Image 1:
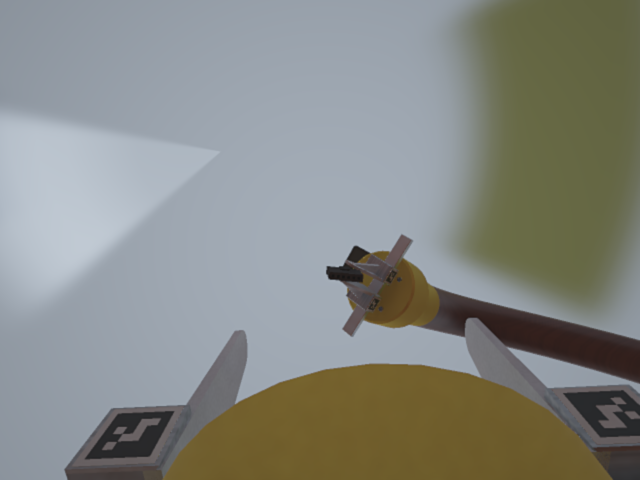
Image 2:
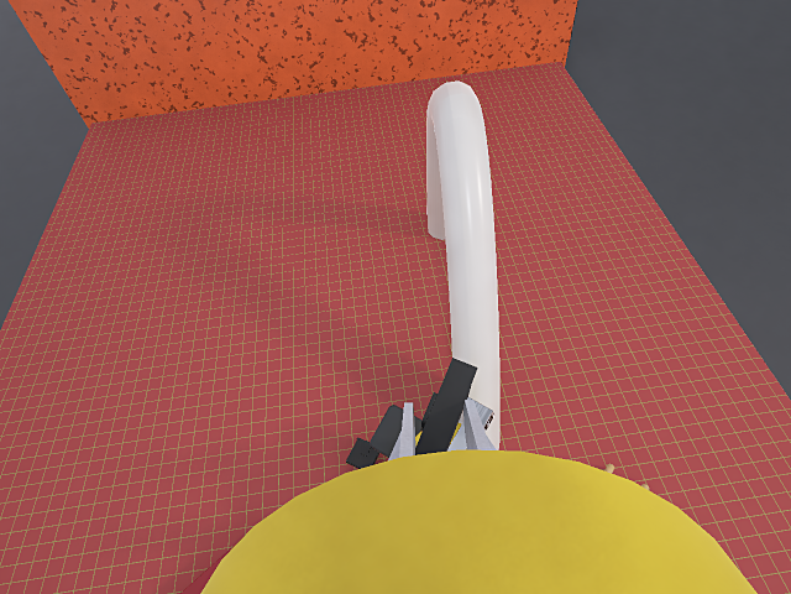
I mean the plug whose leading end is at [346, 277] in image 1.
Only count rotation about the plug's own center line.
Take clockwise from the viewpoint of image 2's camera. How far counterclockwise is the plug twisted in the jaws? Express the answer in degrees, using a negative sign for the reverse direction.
-25.8

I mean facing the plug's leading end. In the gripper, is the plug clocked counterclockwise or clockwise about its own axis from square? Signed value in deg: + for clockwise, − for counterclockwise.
-25.8

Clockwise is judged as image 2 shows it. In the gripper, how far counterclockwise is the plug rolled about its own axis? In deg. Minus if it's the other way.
-25.8

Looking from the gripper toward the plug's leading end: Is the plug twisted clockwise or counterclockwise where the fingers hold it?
clockwise
